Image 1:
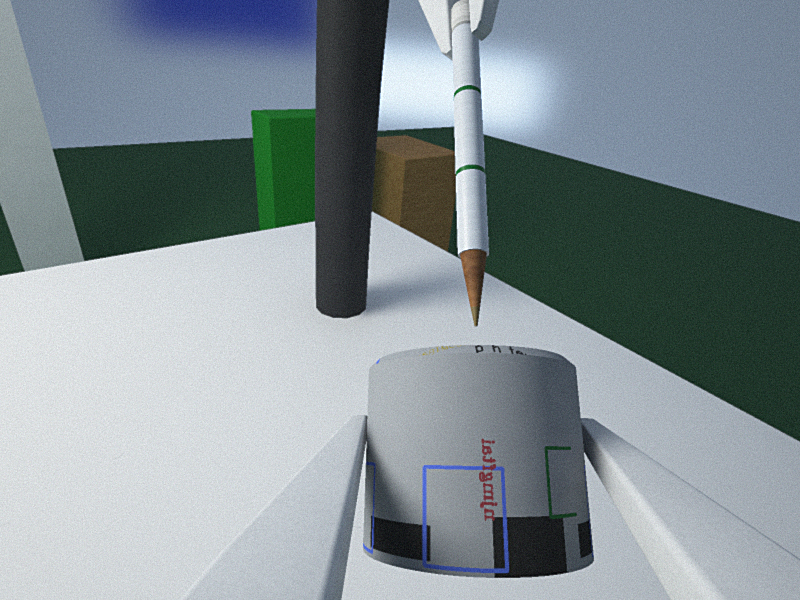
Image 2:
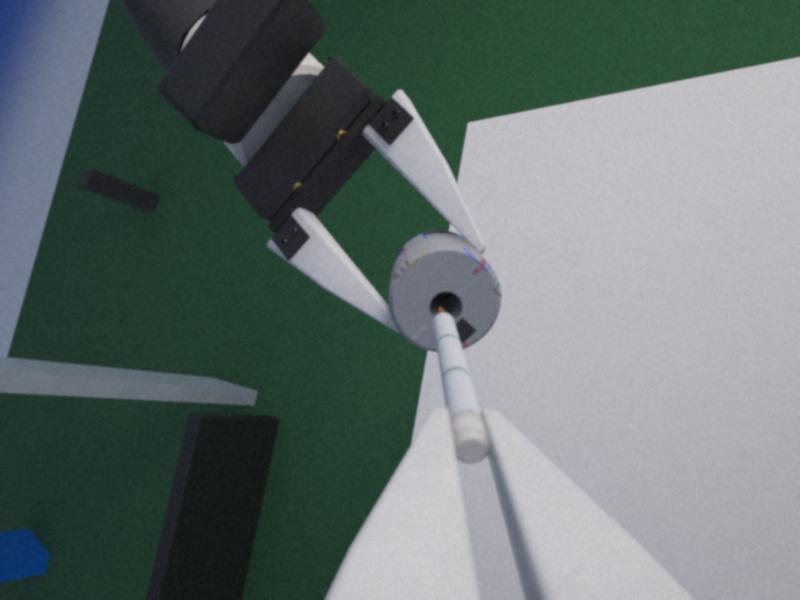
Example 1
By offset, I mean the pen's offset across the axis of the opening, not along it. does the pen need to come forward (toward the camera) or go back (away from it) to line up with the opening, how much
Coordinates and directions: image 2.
back, 3.4 mm

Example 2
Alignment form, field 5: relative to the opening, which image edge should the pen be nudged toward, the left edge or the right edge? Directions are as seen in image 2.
Right edge

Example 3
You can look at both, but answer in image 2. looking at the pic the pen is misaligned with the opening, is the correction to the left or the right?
to the right

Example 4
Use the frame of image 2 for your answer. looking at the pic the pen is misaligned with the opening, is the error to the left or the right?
to the left
